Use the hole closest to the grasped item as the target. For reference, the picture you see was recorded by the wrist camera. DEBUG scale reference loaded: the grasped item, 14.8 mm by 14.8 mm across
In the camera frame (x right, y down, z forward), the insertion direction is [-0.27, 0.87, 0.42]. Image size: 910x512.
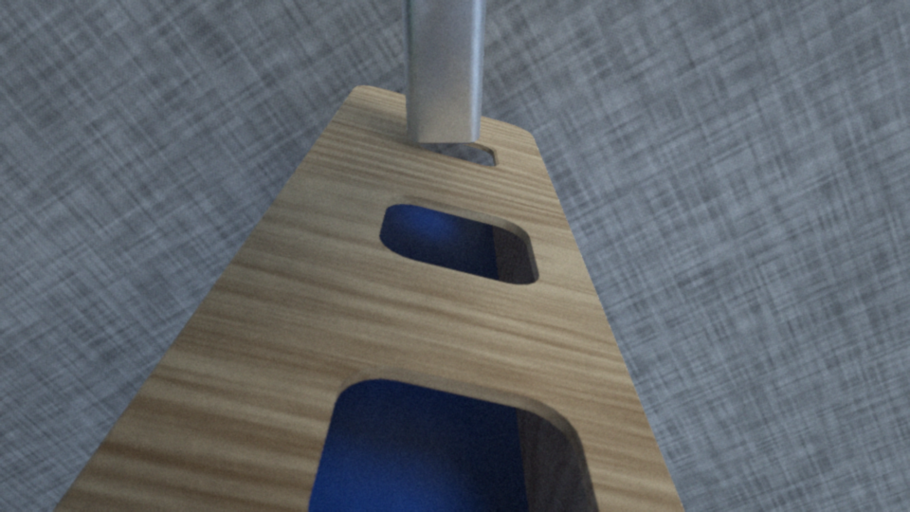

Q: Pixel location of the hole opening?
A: (458, 146)
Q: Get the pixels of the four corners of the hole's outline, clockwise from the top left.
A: (423, 126), (493, 145), (498, 168), (419, 147)
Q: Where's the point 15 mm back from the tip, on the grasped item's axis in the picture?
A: (443, 59)
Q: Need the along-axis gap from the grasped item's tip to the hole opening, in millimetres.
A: 4.2 mm
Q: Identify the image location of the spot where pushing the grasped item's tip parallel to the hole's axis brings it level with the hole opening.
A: (438, 146)
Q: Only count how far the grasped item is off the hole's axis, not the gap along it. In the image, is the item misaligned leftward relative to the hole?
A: Yes
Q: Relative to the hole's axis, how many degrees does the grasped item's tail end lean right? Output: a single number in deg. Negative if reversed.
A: -13
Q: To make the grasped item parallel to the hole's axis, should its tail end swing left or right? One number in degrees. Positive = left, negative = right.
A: -13
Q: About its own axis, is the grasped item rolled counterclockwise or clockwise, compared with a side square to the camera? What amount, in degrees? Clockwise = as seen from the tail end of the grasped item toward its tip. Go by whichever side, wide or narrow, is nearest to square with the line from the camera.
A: 0°
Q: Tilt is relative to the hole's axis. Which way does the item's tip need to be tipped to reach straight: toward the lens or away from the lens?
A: Toward the lens, by 18°.
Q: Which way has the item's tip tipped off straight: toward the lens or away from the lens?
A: Away from the lens, by 18°.
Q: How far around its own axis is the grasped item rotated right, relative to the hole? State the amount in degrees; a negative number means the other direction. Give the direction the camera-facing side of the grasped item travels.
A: +3
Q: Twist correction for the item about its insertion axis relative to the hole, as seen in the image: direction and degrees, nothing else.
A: clockwise 3°
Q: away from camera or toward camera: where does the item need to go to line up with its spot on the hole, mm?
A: away from camera, 4.2 mm
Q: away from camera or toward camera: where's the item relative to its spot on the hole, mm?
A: toward camera, 4.2 mm
